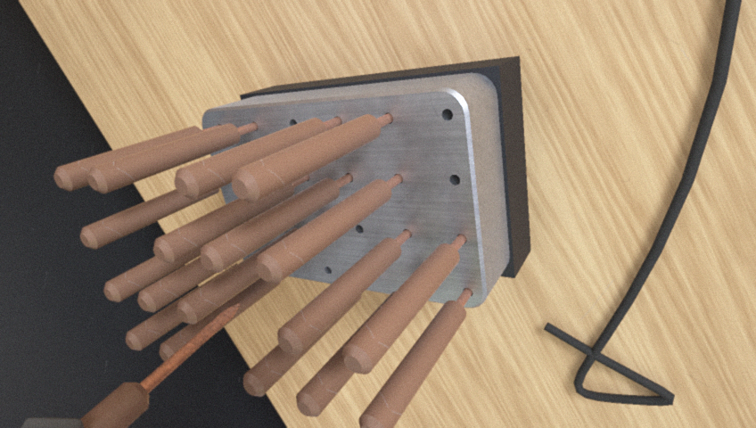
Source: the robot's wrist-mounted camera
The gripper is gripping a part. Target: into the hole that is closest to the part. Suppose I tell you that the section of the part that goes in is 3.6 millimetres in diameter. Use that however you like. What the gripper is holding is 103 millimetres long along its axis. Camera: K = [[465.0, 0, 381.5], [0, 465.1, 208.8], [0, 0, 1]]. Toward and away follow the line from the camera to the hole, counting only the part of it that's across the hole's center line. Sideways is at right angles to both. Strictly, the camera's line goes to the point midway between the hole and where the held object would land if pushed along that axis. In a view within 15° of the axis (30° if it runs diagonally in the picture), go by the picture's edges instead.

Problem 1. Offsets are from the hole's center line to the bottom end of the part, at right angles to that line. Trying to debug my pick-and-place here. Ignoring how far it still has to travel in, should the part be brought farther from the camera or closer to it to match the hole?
Closer

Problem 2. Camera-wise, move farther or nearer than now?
Nearer
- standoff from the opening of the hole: 65.8 mm
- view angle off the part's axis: 60°
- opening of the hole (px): (359, 229)
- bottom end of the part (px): (240, 303)
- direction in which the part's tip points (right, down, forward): [0.46, -0.46, 0.76]
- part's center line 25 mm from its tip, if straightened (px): (177, 349)
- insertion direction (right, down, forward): [0.51, -0.39, 0.77]
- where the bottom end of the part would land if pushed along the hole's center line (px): (349, 223)

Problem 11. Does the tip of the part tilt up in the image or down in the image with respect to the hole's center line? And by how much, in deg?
5° up

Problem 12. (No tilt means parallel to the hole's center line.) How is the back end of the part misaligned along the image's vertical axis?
Tilted down
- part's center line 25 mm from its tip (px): (181, 355)
